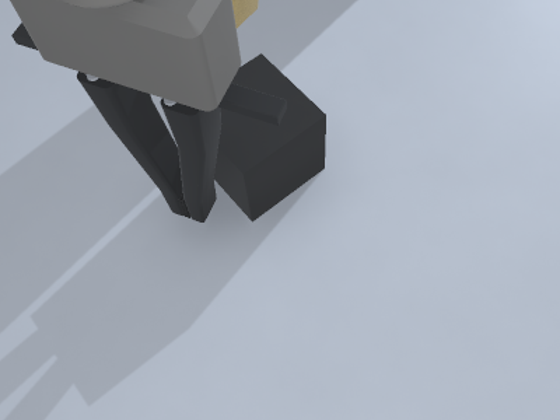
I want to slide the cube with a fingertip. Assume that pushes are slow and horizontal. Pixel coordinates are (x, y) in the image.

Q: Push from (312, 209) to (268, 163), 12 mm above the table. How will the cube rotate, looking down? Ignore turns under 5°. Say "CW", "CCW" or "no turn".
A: no turn
